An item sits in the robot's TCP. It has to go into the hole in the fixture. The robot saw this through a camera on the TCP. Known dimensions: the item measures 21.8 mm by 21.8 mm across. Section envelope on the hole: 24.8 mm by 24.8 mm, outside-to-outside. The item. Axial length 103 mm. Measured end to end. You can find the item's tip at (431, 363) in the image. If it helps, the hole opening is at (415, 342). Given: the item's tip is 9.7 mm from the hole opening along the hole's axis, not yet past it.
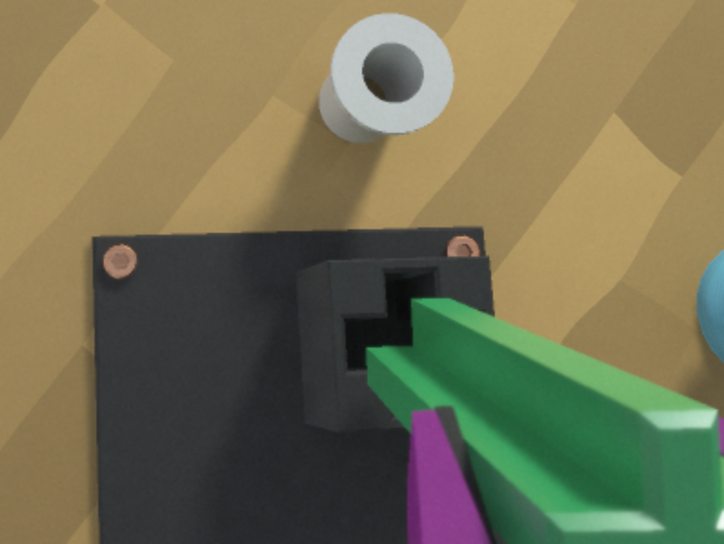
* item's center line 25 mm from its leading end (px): (465, 388)
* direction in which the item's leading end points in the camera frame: [0.05, 0.06, 1.00]
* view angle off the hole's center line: 17°
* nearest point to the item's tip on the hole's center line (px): (432, 341)
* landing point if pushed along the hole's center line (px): (414, 363)
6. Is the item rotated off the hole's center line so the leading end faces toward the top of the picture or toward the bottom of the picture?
up
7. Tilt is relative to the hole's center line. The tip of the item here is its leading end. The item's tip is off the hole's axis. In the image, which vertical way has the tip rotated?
Up
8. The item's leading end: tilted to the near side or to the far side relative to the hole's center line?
far side
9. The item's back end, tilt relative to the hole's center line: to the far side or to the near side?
near side
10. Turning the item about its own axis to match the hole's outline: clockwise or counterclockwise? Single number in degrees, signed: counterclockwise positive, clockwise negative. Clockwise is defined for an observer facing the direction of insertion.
0
